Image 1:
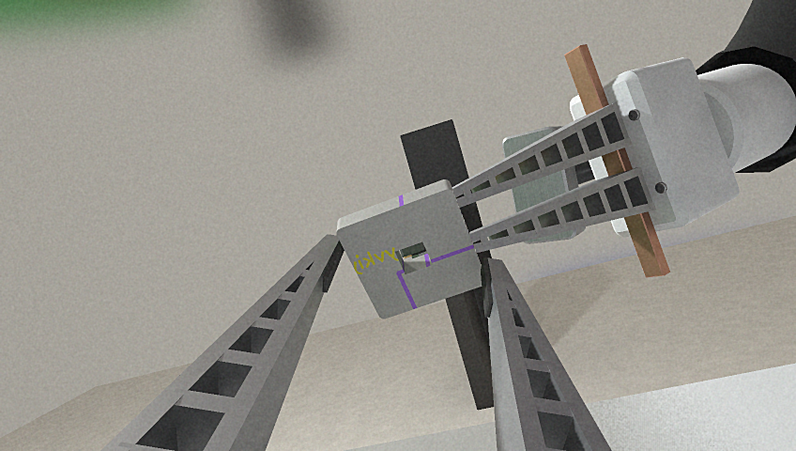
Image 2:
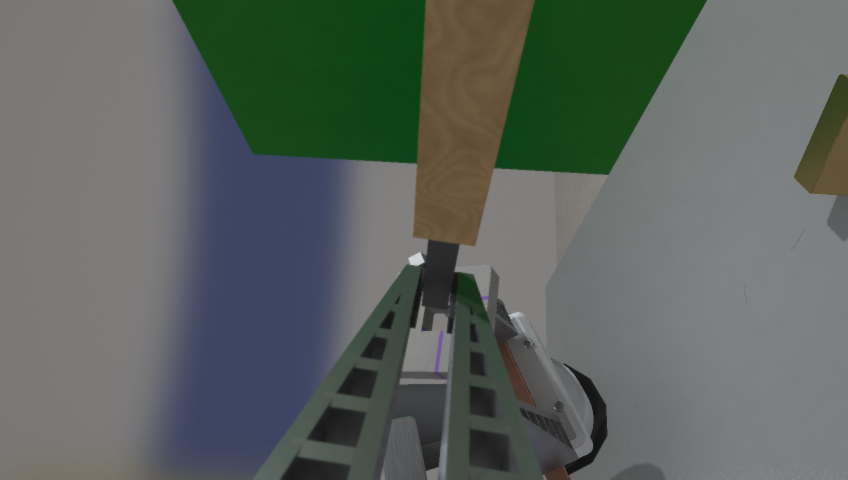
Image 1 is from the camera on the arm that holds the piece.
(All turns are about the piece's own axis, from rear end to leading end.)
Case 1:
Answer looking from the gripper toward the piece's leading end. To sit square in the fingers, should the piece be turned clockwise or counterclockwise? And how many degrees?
Clockwise, 28 deg
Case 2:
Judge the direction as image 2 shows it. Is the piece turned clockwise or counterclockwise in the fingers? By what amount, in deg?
Clockwise, 28 deg
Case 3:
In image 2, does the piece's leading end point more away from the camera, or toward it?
Toward
